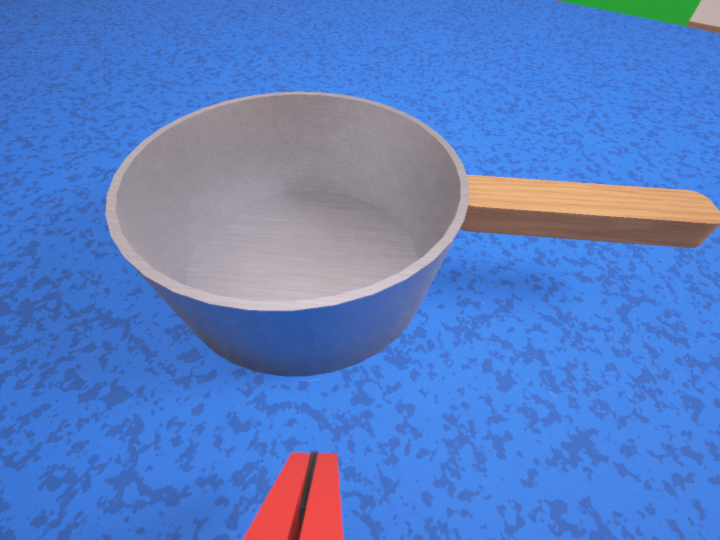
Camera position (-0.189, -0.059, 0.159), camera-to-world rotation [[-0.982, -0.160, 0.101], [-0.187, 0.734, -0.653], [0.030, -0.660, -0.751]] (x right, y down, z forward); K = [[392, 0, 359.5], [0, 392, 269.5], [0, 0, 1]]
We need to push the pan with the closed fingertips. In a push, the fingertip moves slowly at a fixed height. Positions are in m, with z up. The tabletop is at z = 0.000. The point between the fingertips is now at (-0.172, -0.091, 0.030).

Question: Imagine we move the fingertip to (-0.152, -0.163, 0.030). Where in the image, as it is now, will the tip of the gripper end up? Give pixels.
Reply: (312, 276)

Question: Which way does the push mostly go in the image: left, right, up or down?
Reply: up

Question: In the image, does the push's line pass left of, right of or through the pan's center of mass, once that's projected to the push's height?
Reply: Through it

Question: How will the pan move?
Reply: It slides along with almost no turn.

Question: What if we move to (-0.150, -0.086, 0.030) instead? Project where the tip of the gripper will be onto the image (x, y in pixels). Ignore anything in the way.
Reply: (238, 464)

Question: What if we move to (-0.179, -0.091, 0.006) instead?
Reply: (335, 487)

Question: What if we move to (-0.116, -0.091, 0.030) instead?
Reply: (143, 426)

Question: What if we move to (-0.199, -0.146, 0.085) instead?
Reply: (445, 222)

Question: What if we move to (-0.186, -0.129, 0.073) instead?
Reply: (388, 286)

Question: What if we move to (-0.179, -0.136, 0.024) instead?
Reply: (361, 349)

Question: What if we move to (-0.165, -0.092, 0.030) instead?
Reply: (291, 454)
